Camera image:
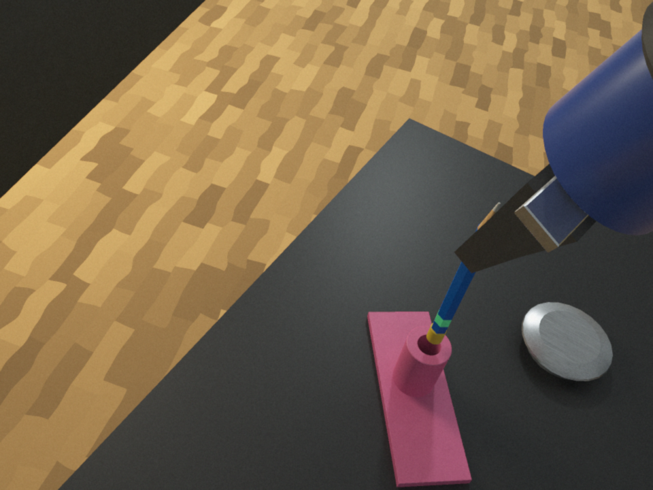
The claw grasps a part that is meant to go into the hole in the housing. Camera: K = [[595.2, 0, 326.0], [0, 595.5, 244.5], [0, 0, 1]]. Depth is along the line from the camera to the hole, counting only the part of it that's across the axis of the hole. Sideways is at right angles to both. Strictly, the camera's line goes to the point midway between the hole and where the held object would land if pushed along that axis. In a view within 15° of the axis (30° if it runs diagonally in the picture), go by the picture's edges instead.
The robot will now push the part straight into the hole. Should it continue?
Yes. It's lined up and straight, so slide it straight in.
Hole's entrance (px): (429, 344)
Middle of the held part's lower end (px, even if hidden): (434, 338)
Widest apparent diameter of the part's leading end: 13 px
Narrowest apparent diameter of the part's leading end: 10 px
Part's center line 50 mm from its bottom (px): (458, 288)
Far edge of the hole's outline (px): (433, 336)
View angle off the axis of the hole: 37°
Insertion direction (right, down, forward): [-0.13, 0.66, 0.74]
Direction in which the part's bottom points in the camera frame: [-0.13, 0.66, 0.74]
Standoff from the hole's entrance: 6.5 mm
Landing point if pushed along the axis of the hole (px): (431, 344)
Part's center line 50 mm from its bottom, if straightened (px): (458, 287)
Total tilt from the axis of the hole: 0°
